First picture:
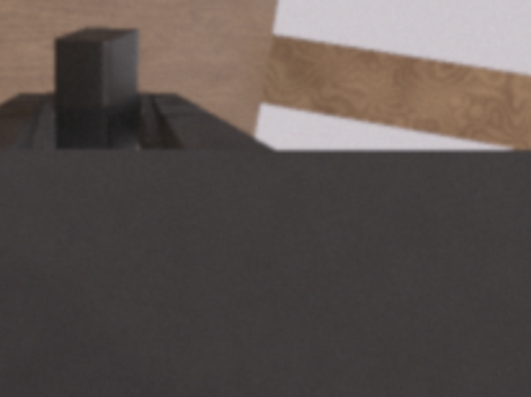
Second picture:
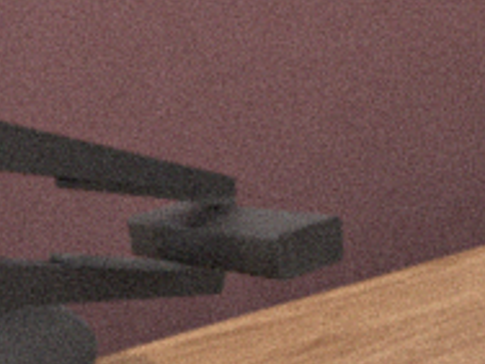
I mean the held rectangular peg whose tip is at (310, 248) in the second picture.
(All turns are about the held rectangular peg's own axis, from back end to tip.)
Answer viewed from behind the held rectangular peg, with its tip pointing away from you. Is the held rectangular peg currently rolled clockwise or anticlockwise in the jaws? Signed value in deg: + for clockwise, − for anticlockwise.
18
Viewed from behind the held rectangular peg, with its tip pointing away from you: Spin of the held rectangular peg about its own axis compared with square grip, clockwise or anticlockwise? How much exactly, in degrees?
18 degrees clockwise
